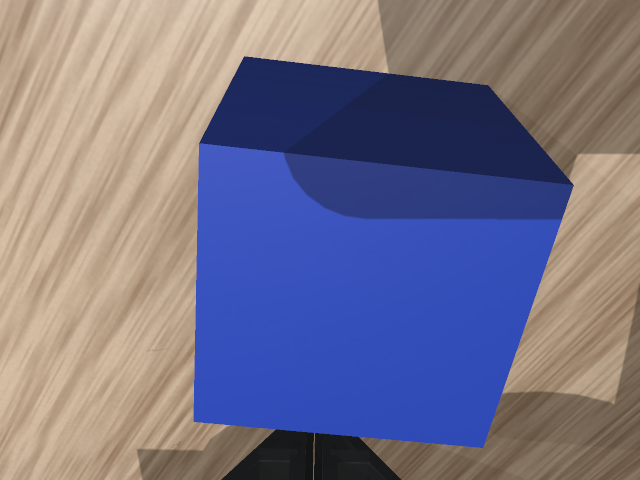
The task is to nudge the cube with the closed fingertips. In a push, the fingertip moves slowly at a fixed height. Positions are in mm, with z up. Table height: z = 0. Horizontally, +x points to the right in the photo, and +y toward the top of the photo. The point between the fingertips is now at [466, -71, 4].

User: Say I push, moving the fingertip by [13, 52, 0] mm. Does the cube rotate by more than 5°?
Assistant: Yes
